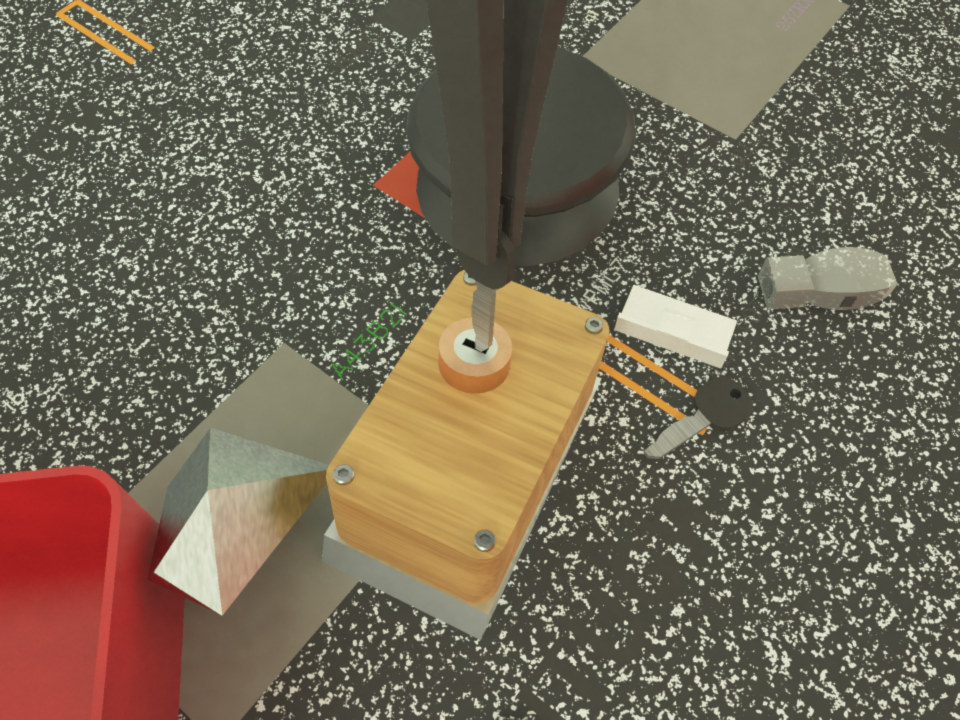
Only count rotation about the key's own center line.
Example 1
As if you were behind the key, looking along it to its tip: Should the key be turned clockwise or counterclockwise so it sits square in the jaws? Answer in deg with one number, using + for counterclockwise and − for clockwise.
-1
